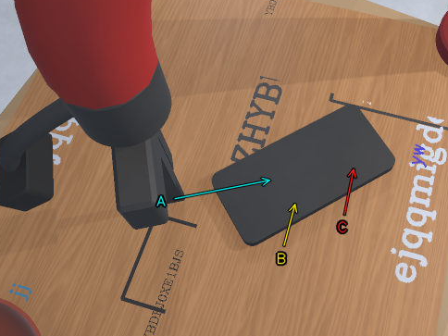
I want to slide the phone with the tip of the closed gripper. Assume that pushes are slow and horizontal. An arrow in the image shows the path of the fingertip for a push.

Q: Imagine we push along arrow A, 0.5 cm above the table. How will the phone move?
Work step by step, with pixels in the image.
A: The push goes from (174, 198) to (269, 180).
In the image, it goes mostly right.
The center of mass is at (303, 171).
The push's line passes through the center of mass.
Pushing right, through the center of mass, slides it with almost no turn.
Answer: It slides along with almost no turn.
